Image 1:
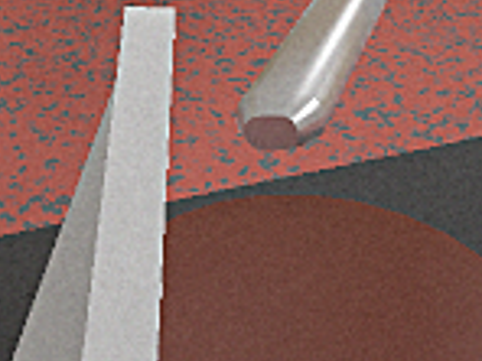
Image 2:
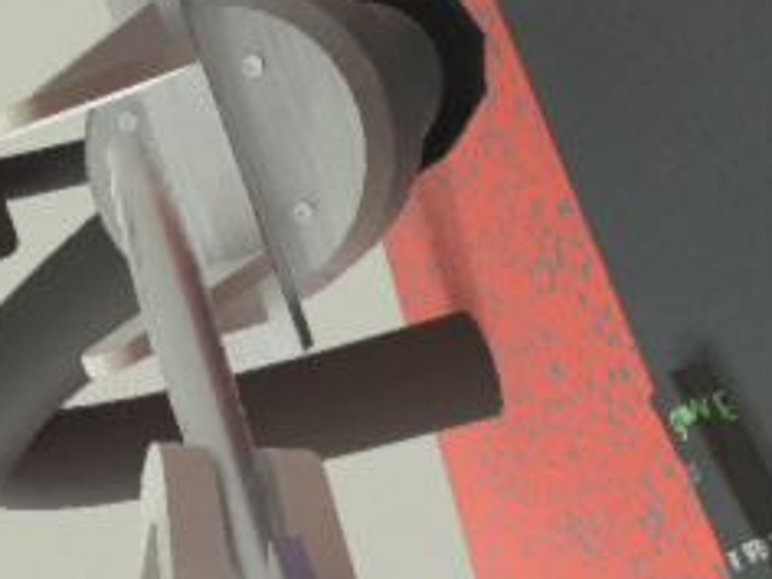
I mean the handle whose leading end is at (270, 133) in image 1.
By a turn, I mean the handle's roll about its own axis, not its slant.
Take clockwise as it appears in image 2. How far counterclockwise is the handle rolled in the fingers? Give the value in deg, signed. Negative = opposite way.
+9.7
